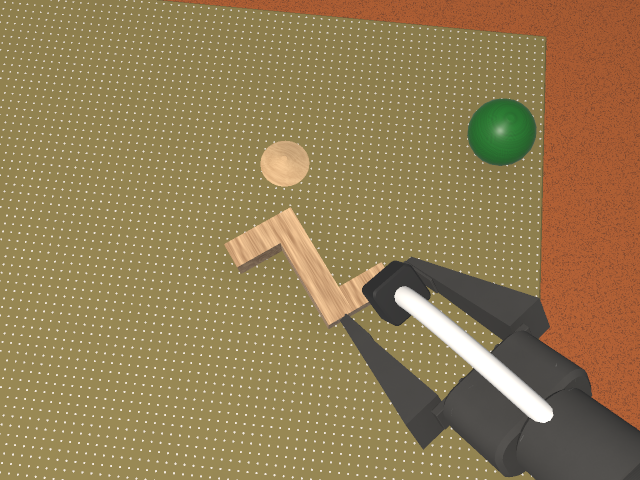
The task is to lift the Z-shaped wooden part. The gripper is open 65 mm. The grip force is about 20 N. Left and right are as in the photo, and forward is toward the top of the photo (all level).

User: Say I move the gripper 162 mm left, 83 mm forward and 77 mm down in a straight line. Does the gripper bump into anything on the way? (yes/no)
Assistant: no
